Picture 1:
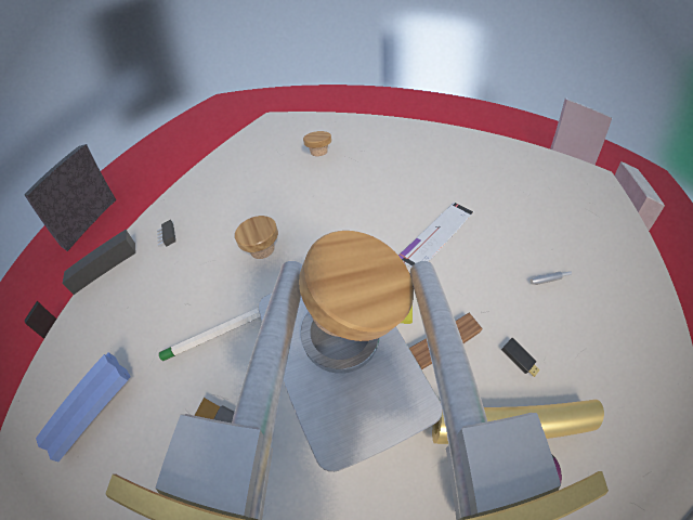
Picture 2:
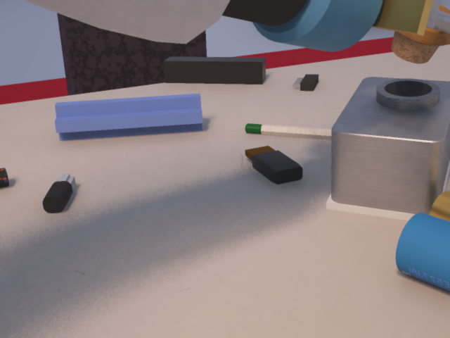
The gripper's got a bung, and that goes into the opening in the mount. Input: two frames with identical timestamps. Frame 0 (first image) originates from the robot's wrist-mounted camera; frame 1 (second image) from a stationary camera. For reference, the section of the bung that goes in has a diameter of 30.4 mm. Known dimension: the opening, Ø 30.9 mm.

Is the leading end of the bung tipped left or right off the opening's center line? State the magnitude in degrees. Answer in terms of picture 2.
18 degrees left

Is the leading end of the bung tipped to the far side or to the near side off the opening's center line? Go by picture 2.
far side
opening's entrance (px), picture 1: (340, 330)
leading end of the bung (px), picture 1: (338, 309)
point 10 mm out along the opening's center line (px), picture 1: (339, 323)
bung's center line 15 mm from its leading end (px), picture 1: (350, 292)
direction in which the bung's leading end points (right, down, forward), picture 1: [-0.33, 0.56, 0.76]
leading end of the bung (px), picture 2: (410, 52)
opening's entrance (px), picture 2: (408, 88)
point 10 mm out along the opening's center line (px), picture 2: (408, 74)
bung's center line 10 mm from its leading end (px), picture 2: (416, 39)
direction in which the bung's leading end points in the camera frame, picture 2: [-0.17, 0.73, 0.66]
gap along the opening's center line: 24.6 mm
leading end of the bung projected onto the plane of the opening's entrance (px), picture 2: (408, 88)
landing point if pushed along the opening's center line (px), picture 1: (340, 330)

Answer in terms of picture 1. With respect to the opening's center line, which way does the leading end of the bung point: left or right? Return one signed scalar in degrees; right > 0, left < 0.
-21

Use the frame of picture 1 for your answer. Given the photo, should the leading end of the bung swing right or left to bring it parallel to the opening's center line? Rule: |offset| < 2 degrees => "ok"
right
